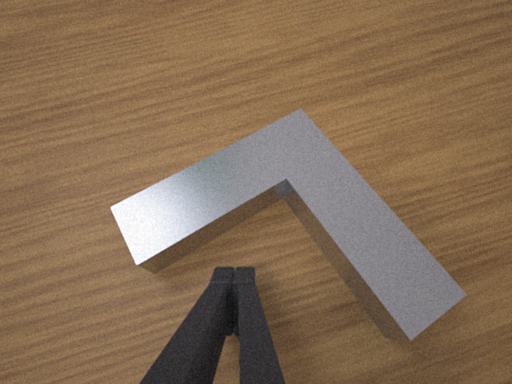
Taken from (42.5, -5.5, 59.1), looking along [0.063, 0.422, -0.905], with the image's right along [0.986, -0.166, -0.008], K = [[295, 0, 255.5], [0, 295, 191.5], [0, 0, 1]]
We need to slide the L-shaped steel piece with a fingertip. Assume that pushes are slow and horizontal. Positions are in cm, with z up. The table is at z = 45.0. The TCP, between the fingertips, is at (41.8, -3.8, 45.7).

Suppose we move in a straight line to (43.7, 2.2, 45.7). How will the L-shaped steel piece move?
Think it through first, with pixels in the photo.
The push goes from (235, 291) to (255, 166).
In the photo, it goes mostly up.
The center of mass is at (284, 208).
The push's line passes left of the center of mass.
Pushing up, left of the center of mass, turns it clockwise.
Answer: It slides, and turns clockwise by about 30° (seen from above).

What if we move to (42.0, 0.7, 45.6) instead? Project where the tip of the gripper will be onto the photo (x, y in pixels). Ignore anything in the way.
(227, 198)

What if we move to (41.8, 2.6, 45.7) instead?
(218, 165)
